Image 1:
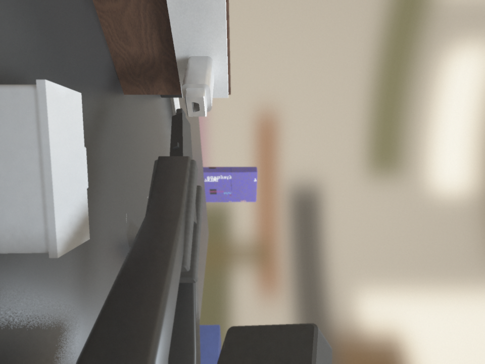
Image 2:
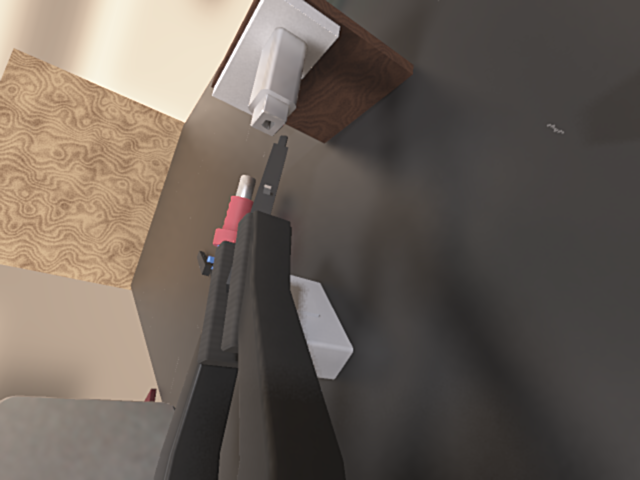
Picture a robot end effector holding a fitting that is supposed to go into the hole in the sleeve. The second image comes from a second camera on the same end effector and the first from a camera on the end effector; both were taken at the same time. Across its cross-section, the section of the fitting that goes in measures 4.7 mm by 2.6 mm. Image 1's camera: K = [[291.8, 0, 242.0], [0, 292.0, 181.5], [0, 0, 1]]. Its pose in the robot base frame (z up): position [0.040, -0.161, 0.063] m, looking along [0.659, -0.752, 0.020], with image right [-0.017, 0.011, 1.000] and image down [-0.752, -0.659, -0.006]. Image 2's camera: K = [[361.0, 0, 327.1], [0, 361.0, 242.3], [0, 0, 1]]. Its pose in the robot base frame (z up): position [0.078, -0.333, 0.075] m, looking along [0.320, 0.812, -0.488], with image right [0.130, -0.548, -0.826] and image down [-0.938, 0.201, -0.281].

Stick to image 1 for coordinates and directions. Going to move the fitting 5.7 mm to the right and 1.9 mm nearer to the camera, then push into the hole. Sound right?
Not yet. Swing the fitting's back end 7° to the left and 3° nearer to the camera, pivoting on its tip. Roll it 20° clockwise, as seen from its back end. Then make that move, and slide it straight in.
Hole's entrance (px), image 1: [195, 107]
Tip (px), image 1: [181, 111]
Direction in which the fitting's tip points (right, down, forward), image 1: [-0.13, -0.80, 0.58]
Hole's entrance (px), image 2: [267, 124]
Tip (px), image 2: [283, 138]
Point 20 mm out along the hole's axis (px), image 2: [255, 179]
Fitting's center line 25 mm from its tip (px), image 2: [264, 202]
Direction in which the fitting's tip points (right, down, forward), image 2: [0.17, -0.88, 0.44]
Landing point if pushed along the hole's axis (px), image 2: [284, 132]
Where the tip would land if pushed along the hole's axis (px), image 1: [181, 107]
